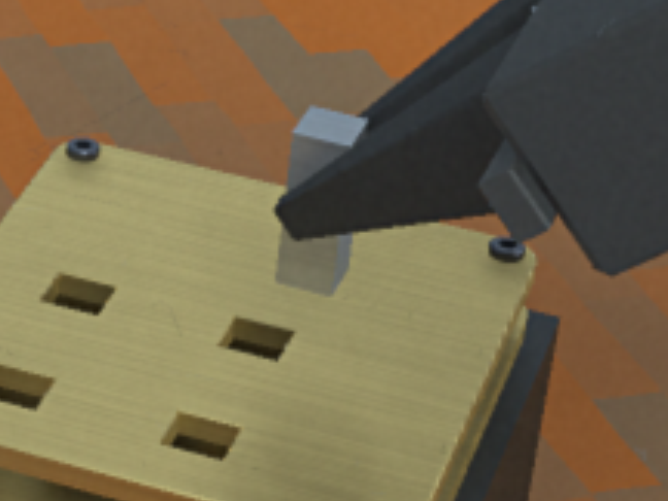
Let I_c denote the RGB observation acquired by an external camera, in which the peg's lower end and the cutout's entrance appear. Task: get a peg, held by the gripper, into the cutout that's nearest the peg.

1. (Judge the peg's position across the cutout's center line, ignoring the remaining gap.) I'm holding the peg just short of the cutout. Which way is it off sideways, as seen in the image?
Right.
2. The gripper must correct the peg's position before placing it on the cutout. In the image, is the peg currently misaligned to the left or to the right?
To the right
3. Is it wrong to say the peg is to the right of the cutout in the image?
No
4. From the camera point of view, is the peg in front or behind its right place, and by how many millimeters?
In front, 1.6 mm
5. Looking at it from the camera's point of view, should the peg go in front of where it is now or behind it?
behind
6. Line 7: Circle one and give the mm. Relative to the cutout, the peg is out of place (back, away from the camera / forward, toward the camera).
Forward, toward the camera, 1.6 mm
